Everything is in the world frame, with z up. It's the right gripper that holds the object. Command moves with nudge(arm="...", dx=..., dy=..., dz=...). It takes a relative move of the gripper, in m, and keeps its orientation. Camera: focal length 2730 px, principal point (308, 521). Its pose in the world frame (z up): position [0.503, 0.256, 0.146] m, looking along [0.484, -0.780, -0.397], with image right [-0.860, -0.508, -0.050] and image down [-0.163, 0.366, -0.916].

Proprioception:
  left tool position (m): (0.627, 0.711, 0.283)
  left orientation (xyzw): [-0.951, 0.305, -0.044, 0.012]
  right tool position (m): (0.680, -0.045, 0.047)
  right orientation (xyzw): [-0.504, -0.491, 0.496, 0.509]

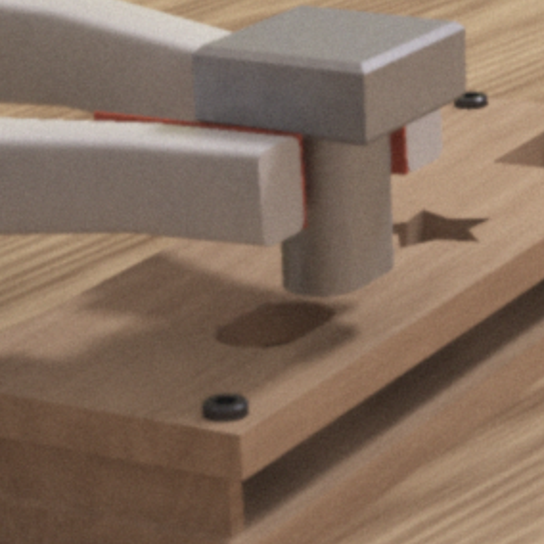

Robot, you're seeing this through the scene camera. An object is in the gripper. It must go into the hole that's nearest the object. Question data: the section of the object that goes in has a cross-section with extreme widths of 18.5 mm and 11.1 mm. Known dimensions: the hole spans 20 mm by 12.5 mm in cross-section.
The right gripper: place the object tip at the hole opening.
nudge(arm="right", dx=0.011, dy=0.000, dz=-0.008)
